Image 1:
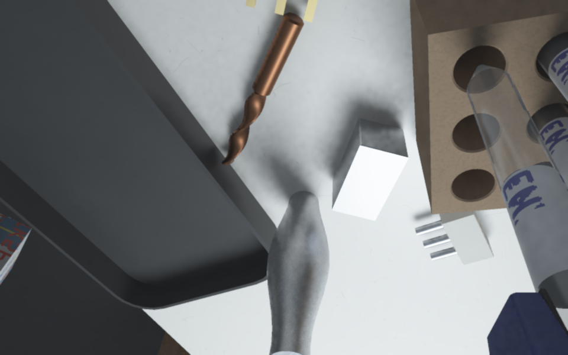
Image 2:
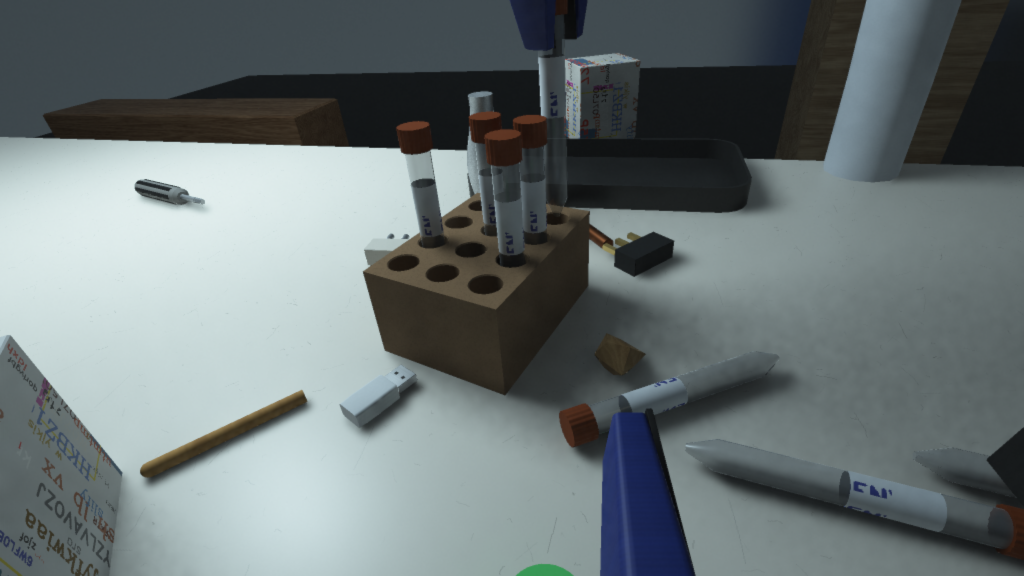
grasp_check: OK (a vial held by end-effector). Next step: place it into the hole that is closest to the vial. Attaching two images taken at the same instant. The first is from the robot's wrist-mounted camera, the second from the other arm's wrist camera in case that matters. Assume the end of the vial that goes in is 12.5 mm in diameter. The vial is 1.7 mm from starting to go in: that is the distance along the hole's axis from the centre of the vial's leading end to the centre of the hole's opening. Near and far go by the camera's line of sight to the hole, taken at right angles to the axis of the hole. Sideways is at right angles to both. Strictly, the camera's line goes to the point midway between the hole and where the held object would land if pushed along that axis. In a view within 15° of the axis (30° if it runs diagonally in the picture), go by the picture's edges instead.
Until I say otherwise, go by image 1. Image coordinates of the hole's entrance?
x=479, y=69

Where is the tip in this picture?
x=481, y=69

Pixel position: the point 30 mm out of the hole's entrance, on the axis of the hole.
x=505, y=120

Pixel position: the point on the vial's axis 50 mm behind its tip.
x=525, y=172

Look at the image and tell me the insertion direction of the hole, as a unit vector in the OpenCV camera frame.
[0.10, -0.64, 0.76]

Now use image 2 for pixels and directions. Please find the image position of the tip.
x=556, y=215

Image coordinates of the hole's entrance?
x=555, y=218

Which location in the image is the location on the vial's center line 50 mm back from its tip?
x=553, y=125

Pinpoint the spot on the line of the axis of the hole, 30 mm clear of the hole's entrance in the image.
x=554, y=166

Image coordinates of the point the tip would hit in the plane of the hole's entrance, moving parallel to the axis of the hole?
x=557, y=218

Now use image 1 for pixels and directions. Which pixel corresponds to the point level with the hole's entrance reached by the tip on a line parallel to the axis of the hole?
x=480, y=66

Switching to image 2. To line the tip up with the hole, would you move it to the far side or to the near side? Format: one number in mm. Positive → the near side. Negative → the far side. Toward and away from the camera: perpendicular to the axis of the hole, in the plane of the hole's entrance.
-0.6

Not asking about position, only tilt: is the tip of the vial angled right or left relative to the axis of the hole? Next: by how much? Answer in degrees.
Right, 0.7°

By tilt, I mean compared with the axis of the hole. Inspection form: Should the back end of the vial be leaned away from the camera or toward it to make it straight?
The back end should be leaned 2.1° toward the camera.

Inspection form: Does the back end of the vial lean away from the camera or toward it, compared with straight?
The back end leans 2.1° away from the camera.
